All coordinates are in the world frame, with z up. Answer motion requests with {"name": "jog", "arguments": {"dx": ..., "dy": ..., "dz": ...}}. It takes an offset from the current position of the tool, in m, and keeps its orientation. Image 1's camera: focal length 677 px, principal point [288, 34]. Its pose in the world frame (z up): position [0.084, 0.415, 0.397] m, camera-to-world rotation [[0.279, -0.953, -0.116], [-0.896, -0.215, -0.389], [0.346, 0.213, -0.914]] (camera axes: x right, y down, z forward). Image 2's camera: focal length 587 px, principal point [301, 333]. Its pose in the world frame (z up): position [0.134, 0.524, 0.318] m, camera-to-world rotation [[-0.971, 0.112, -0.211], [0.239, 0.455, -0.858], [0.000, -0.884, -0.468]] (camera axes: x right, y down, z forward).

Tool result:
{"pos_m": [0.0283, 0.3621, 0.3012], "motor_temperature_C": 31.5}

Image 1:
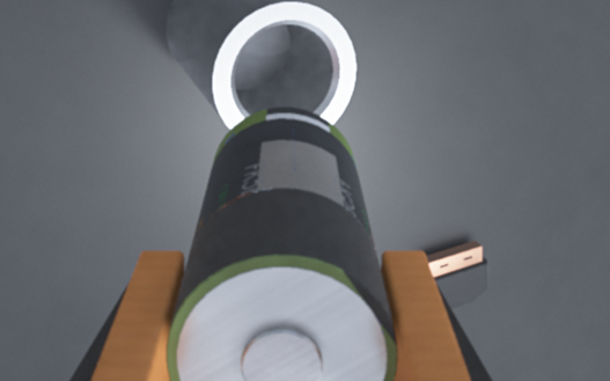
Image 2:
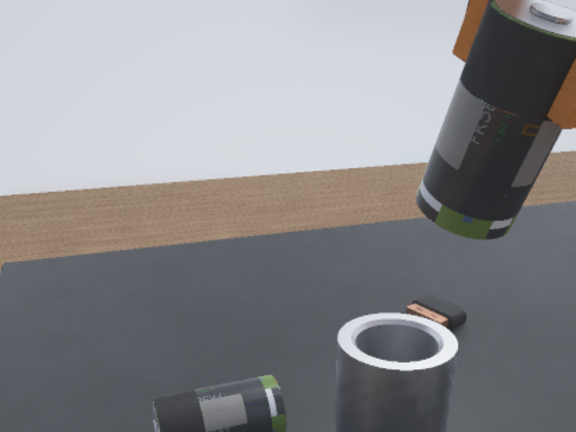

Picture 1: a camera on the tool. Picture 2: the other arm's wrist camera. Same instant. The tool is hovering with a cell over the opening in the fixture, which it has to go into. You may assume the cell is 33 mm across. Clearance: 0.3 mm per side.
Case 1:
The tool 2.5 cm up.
{"name": "jog", "arguments": {"dx": 0.0000, "dy": 0.0000, "dz": 0.0250}}
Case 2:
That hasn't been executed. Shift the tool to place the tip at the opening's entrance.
{"name": "jog", "arguments": {"dx": 0.0110, "dy": -0.0195, "dz": -0.0579}}
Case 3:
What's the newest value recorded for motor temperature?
31.5 C
